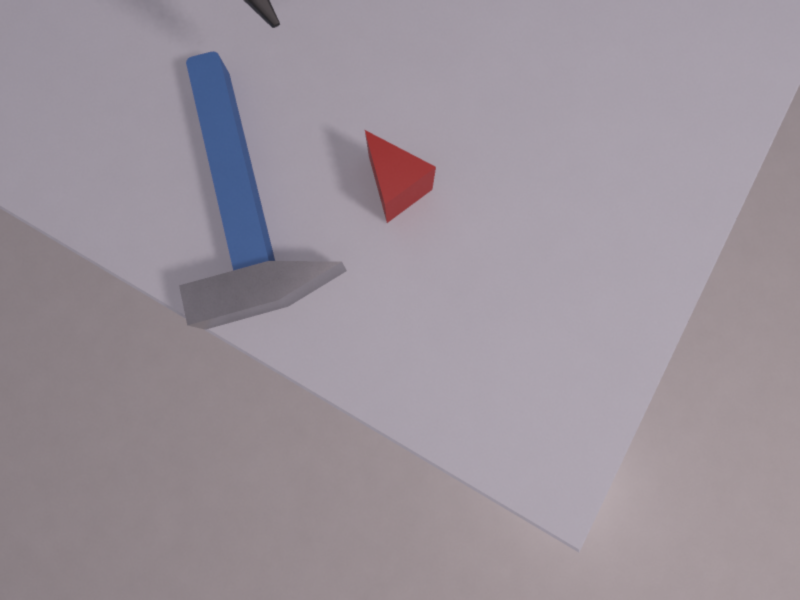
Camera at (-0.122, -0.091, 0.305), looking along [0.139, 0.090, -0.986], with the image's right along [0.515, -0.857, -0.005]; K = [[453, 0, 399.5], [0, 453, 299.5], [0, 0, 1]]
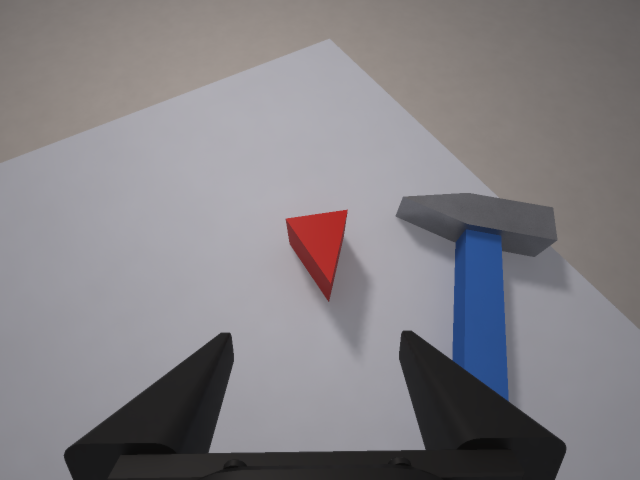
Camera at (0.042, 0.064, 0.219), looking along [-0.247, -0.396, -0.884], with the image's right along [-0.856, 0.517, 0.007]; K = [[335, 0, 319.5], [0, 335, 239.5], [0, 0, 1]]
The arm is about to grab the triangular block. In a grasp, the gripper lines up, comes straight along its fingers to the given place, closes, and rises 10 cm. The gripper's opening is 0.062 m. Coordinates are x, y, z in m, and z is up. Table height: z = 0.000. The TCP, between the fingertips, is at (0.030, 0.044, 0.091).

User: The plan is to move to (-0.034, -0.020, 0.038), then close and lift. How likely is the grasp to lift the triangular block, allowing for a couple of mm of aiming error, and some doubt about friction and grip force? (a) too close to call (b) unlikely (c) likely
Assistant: b

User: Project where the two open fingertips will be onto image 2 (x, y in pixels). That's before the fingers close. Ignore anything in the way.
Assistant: (301, 219) and (399, 218)

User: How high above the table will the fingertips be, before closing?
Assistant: 0.038 m
